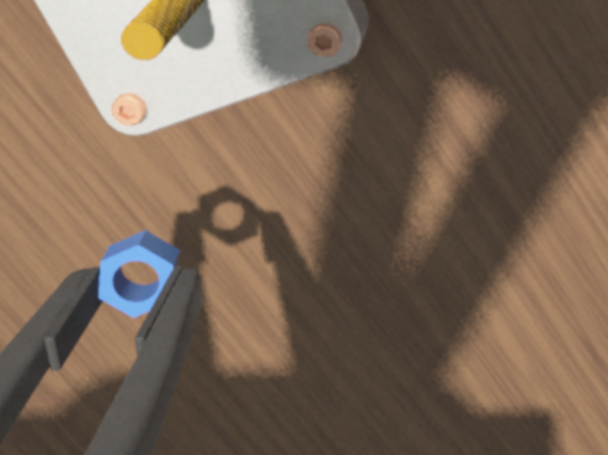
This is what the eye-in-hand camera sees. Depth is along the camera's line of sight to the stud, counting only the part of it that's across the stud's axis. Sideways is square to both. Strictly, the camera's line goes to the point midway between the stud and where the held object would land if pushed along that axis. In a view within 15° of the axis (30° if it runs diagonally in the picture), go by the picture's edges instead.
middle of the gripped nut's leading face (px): x=143, y=264
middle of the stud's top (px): x=141, y=41
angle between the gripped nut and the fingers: 11.9 degrees
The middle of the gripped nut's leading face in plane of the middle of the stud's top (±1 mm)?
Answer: no
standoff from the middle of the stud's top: 4.9 mm
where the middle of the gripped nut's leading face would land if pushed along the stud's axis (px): x=155, y=245
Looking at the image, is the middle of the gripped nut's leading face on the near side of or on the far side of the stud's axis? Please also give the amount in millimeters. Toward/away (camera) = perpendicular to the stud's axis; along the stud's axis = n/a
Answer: far side, 27.5 mm
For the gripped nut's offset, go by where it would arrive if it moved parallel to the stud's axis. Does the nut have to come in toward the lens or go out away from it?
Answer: in
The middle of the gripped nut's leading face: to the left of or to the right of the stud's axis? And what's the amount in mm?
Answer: right, 18.1 mm
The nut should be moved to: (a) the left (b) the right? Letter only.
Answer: a
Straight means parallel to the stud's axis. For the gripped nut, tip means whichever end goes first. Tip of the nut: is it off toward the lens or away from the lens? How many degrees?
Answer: Away from the lens, 11.7°
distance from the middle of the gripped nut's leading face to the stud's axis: 33.0 mm
